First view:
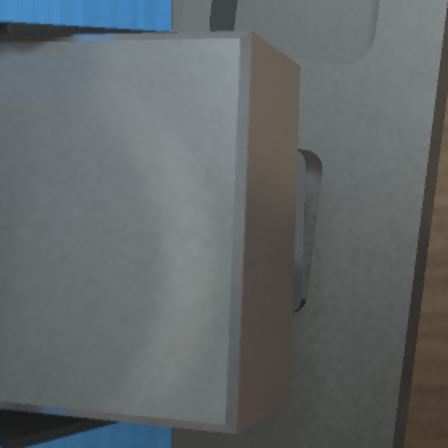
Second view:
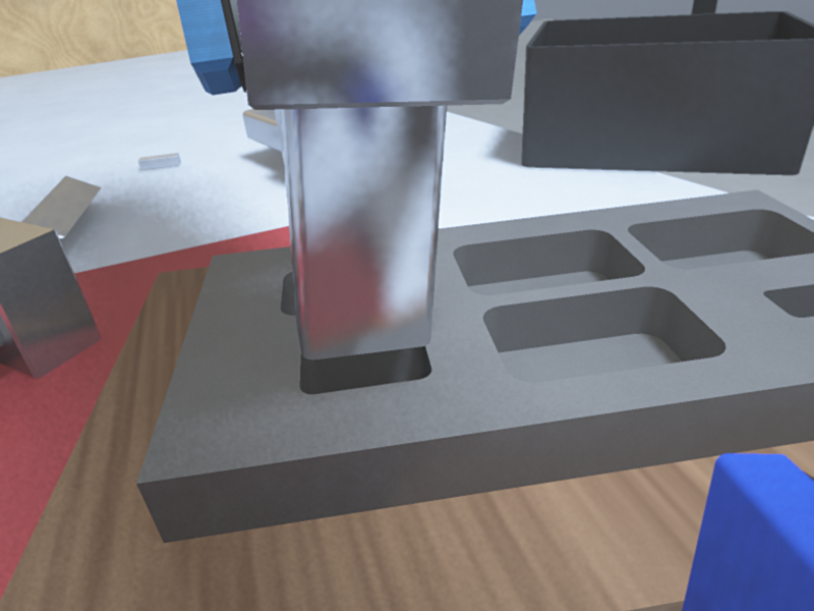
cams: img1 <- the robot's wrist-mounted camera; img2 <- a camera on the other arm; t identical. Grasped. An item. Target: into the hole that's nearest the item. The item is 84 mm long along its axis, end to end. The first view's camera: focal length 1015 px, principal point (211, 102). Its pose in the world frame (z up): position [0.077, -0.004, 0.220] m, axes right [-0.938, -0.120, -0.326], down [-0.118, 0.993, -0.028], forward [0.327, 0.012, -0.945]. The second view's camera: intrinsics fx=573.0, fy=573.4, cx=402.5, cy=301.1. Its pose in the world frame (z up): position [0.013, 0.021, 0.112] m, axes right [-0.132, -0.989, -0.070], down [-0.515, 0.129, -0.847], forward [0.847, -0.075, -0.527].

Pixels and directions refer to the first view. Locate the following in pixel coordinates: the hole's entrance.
(265, 226)
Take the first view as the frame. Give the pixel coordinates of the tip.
(256, 229)
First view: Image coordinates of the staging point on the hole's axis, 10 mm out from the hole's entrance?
(251, 231)
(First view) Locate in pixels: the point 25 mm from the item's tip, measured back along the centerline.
(216, 227)
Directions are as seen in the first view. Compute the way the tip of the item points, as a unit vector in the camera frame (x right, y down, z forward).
[0.31, 0.13, 0.94]
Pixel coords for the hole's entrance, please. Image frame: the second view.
(364, 361)
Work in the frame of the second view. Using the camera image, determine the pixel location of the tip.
(362, 330)
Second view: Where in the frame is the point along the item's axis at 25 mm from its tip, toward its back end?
(362, 237)
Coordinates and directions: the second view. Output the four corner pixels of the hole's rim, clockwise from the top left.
(301, 347), (421, 330), (434, 377), (299, 396)
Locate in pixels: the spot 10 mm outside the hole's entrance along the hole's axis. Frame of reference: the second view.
(360, 329)
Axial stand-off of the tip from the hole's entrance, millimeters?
10 mm
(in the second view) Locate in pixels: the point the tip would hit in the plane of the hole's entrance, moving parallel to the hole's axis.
(366, 363)
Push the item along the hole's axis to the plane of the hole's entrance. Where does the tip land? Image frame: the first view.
(270, 224)
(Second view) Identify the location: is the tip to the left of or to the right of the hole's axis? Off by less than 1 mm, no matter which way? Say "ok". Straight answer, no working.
ok
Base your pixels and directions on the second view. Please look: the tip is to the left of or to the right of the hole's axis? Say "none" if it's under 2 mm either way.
none
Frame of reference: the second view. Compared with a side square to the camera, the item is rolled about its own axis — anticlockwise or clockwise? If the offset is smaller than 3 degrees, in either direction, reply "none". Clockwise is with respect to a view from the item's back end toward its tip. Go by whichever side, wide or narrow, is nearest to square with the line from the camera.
Anticlockwise
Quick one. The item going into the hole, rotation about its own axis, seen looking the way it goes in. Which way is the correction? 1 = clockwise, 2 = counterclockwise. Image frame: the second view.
1
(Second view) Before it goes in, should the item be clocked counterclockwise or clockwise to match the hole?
clockwise
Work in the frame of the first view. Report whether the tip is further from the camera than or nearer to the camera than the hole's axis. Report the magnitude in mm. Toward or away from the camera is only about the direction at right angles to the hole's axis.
Nearer, 1 mm
